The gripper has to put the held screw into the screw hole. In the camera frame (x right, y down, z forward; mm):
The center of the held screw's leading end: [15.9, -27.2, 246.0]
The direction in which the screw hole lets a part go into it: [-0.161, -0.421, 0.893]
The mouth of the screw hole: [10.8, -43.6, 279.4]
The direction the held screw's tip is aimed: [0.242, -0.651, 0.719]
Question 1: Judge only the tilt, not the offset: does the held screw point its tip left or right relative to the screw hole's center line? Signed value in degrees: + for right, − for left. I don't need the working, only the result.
+23
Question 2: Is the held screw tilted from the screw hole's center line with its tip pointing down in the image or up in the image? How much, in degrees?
up, 16°
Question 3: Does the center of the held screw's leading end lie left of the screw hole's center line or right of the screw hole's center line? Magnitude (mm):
left, 1 mm
